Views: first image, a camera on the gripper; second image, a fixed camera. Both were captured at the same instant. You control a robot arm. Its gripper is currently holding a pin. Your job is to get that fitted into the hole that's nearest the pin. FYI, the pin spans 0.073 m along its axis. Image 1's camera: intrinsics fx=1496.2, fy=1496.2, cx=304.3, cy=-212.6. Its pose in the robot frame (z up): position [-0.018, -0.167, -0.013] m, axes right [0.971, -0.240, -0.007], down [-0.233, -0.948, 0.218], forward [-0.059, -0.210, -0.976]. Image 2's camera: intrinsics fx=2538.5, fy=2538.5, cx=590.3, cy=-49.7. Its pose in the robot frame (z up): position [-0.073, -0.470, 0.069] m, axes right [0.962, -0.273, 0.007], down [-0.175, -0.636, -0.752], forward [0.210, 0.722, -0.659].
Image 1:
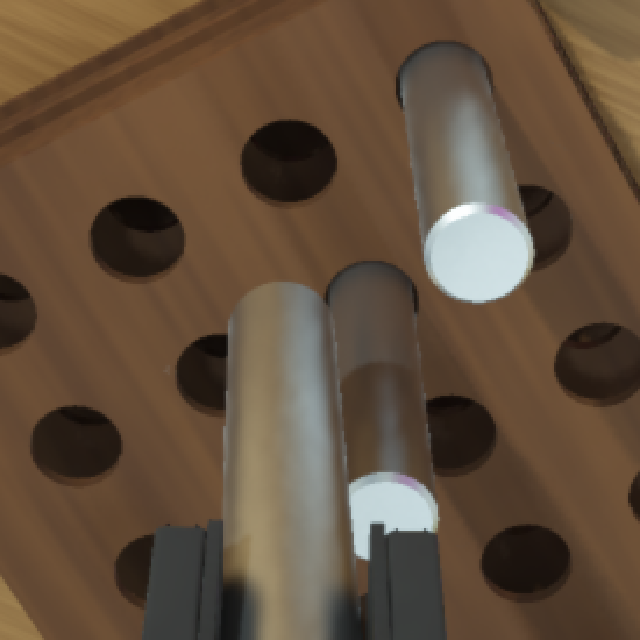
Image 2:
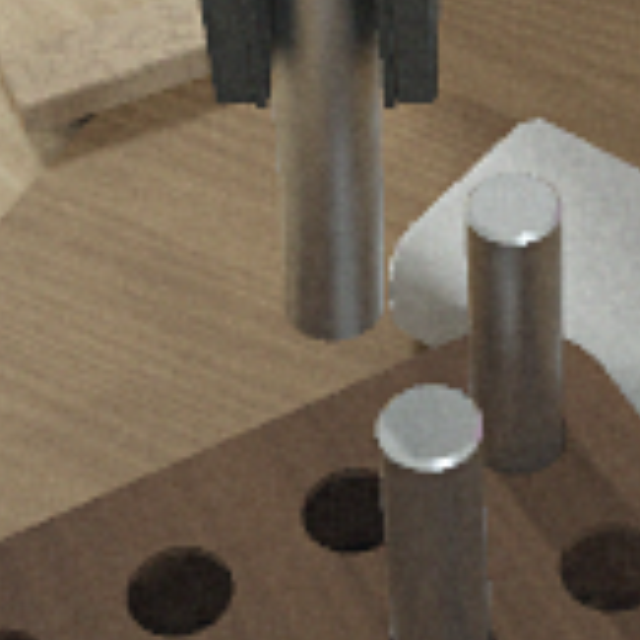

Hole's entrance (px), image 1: (288, 164)
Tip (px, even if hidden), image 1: (281, 326)
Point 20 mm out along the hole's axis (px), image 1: (286, 235)
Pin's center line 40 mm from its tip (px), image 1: (288, 568)
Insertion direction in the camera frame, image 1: [0.01, -0.22, 0.98]
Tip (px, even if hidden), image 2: (334, 307)
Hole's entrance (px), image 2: (353, 510)
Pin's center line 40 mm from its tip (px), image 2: (326, 69)
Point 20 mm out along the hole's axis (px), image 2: (345, 416)
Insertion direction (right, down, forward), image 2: [-0.01, 0.75, 0.66]
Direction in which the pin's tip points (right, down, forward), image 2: [-0.05, 0.76, 0.64]
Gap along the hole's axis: 41 mm
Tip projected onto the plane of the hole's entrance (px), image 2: (352, 509)
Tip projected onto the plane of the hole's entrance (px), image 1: (287, 163)
